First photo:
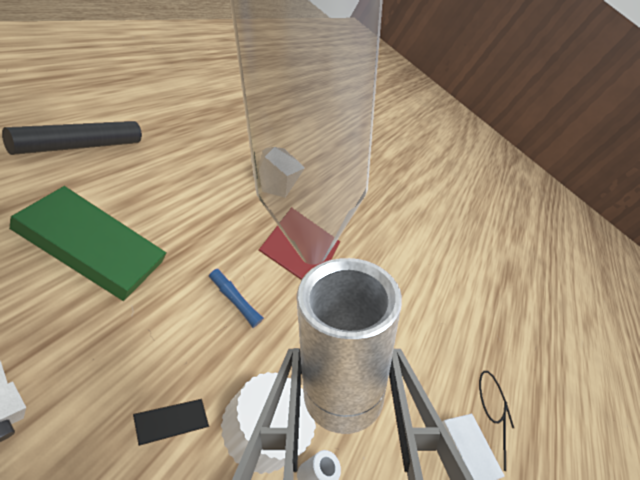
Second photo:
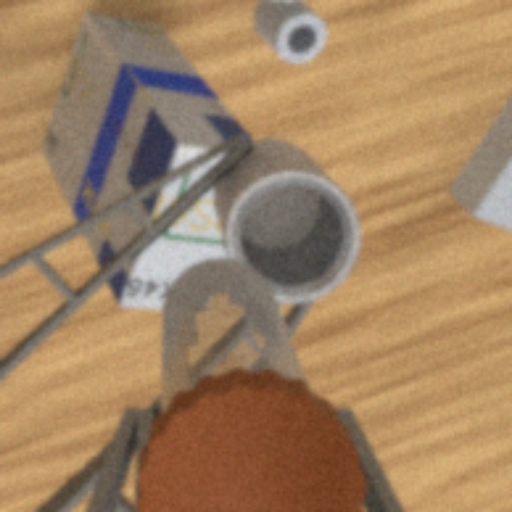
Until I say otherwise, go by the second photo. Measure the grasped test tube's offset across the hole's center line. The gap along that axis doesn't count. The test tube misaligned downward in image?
Yes
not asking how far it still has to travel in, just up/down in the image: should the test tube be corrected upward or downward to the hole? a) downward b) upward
b
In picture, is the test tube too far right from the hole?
No
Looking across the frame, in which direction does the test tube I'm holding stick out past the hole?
To the left.
